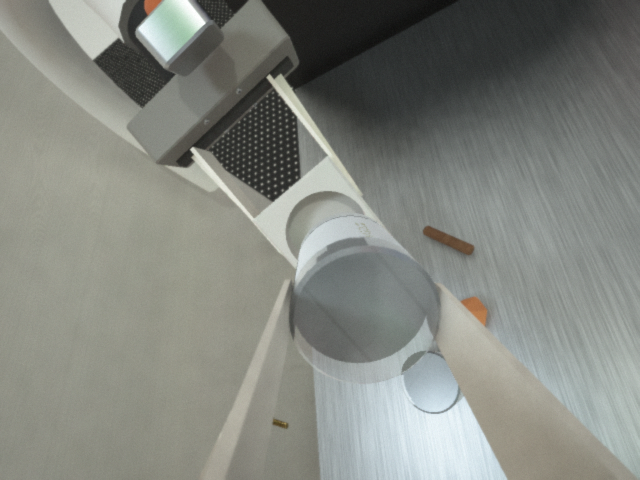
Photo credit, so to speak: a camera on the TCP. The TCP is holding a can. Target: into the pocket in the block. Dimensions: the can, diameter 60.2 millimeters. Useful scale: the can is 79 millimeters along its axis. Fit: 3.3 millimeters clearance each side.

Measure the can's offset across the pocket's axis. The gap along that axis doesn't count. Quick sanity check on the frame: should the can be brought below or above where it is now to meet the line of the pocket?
Above
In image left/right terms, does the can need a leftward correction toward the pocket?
Yes
